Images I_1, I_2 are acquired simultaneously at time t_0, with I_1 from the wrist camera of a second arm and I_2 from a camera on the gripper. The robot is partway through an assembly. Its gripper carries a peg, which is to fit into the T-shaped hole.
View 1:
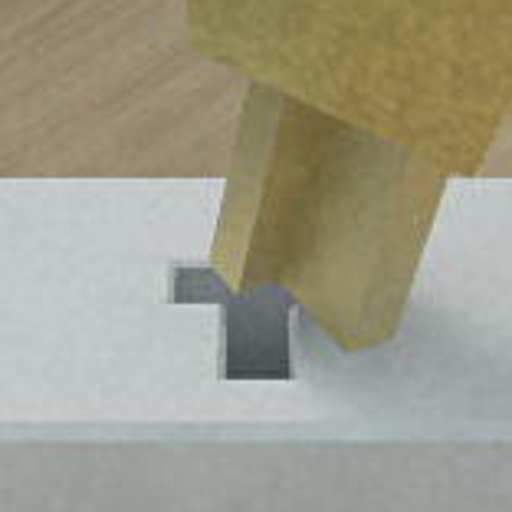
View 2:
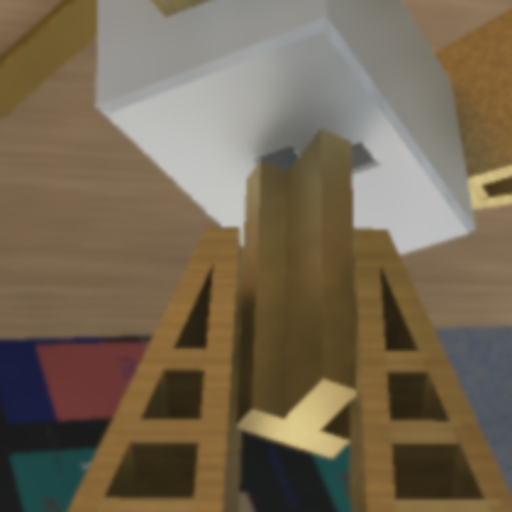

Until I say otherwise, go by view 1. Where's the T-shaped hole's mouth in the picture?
x=258, y=316

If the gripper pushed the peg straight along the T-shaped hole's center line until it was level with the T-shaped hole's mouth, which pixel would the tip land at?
x=320, y=318

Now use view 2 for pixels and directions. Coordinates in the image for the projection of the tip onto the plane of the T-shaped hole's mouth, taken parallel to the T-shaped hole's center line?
x=310, y=151

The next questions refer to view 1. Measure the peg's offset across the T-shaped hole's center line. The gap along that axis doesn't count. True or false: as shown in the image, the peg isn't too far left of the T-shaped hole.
True

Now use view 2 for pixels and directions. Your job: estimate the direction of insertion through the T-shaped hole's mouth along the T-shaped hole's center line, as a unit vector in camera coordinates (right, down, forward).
[-0.08, -0.86, 0.50]

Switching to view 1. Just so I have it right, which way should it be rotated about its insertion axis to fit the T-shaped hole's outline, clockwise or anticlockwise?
Clockwise

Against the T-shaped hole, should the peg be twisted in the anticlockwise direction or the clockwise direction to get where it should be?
clockwise

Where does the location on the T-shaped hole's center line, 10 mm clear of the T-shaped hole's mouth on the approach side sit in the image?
x=258, y=191

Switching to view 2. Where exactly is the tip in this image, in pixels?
x=311, y=166

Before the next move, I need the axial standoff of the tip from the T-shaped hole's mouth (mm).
2.1

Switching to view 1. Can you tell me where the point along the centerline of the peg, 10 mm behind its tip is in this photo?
x=357, y=168

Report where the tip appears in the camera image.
x=321, y=293

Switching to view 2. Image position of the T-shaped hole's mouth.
x=324, y=170

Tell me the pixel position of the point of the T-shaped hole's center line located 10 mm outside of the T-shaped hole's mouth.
x=331, y=242

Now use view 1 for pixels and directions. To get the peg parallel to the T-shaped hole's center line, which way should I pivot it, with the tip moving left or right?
Right

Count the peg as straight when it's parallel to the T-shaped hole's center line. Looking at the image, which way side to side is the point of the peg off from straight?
Left
